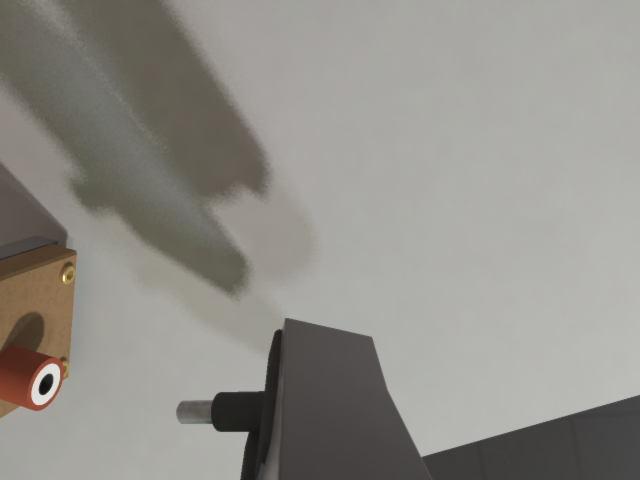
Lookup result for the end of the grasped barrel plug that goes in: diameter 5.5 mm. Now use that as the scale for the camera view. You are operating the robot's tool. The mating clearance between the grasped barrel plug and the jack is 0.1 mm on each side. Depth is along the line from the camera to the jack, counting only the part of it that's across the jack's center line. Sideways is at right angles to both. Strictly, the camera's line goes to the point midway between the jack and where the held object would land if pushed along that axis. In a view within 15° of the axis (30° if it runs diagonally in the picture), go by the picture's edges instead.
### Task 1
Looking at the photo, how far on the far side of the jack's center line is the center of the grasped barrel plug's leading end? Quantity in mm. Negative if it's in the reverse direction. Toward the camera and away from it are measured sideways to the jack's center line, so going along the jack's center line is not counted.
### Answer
-4.4
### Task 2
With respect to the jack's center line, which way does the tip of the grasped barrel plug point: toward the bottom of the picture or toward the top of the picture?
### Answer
Down
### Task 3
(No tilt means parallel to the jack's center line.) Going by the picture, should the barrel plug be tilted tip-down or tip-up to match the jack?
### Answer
tip-up
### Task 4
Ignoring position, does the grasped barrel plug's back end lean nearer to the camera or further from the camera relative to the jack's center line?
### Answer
Nearer
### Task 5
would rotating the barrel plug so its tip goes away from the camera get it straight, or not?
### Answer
no
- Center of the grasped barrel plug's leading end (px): (180, 412)
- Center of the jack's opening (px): (46, 384)
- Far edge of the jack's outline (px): (51, 386)
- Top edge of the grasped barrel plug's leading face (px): (181, 404)
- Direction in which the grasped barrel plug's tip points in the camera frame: [-0.93, 0.10, 0.35]
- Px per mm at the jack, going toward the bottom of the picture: 4.1
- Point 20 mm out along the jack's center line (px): (113, 406)
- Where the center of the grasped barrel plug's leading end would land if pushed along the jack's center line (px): (42, 368)
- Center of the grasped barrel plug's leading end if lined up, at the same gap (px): (181, 428)
